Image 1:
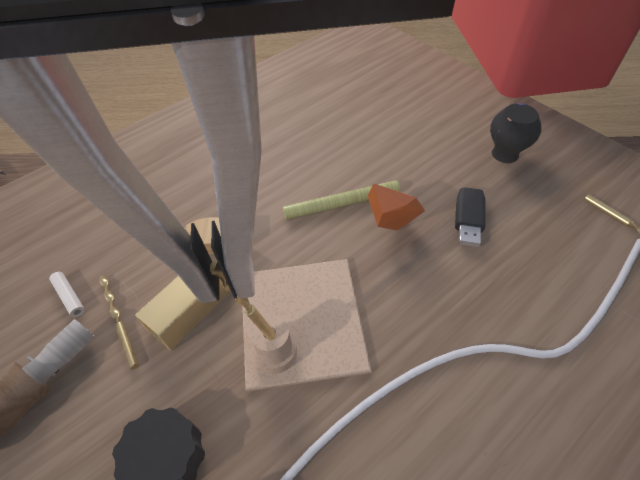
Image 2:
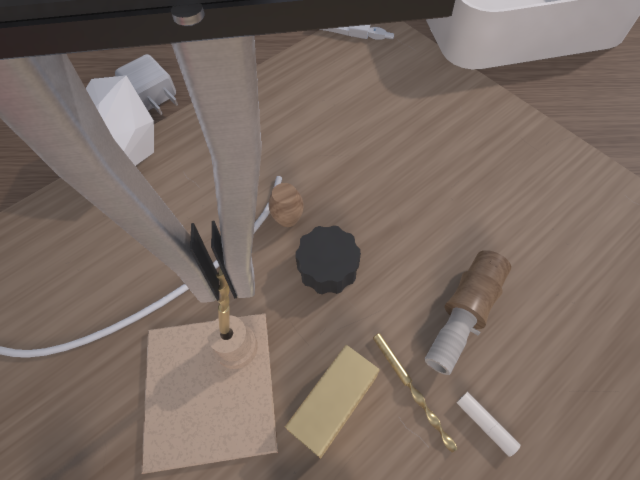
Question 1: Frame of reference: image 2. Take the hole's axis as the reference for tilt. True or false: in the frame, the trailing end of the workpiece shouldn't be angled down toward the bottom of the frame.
False
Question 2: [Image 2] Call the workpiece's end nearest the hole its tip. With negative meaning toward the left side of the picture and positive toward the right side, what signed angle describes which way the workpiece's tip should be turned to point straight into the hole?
+11°
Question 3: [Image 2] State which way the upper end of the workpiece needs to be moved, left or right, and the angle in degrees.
Left, 11 degrees
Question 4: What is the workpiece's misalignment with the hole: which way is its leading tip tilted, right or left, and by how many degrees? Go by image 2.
Left, 11 degrees
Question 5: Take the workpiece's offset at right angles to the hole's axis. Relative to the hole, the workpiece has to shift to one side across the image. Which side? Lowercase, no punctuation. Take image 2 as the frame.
right
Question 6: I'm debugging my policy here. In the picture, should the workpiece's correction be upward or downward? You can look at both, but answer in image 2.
Downward
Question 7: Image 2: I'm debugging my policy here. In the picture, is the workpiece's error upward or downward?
Upward
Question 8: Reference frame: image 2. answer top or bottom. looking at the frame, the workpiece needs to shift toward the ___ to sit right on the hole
bottom
